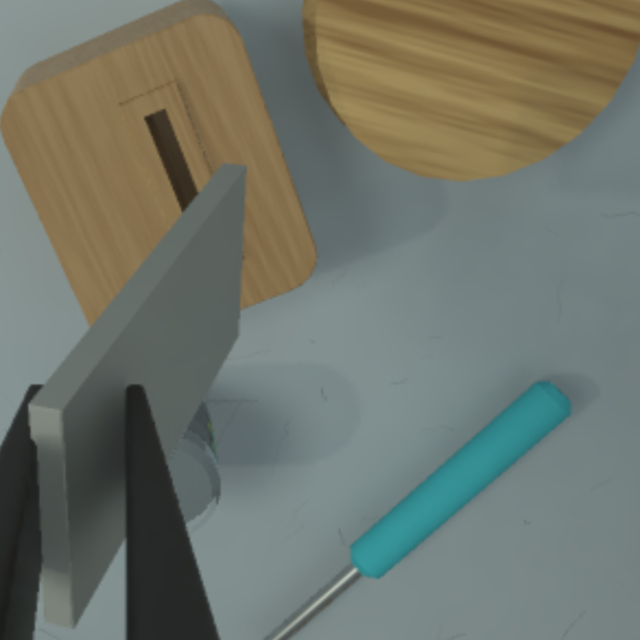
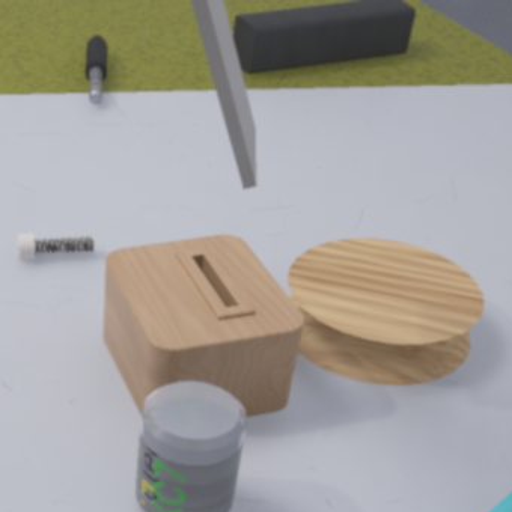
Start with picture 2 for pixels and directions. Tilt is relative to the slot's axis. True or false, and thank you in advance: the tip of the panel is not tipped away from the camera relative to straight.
False
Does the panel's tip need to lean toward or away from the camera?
It needs to lean toward the camera.
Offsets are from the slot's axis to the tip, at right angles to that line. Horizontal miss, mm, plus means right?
5.5 mm
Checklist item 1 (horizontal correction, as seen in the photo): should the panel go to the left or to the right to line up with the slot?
Left
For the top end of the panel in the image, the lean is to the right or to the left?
left
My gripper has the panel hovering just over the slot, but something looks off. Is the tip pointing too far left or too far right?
Too far right.
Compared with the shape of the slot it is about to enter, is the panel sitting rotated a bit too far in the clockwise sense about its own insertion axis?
Yes
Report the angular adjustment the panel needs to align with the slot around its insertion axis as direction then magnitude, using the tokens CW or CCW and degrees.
CCW 23
